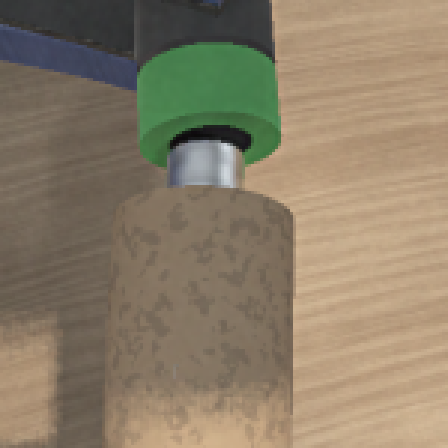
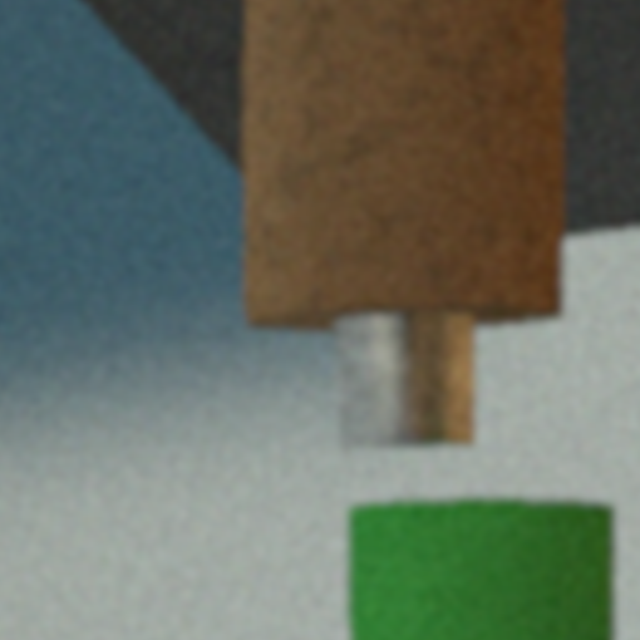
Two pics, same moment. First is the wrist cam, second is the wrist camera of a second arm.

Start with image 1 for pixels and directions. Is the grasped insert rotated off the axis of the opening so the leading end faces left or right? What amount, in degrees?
right, 5°
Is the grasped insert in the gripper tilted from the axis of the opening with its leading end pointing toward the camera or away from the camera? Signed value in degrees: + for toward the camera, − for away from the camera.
0
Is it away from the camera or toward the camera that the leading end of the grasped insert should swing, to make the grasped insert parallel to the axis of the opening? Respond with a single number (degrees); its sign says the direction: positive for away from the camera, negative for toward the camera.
0
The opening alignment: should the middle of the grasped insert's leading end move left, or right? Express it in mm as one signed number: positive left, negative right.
-0.5
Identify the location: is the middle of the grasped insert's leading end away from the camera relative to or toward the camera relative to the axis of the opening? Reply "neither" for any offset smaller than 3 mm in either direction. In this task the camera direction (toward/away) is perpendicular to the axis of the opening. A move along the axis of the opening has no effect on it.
toward
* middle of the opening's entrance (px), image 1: [210, 144]
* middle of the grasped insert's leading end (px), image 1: [206, 156]
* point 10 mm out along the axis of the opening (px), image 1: [215, 232]
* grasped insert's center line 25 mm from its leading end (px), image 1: [197, 402]
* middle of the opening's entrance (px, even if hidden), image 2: [481, 507]
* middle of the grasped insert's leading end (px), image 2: [407, 446]
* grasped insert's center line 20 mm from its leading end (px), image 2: [403, 86]
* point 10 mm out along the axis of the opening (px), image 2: [482, 325]
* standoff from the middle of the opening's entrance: 3.4 mm
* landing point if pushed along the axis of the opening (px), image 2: [406, 508]
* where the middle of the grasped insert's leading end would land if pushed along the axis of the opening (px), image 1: [204, 126]
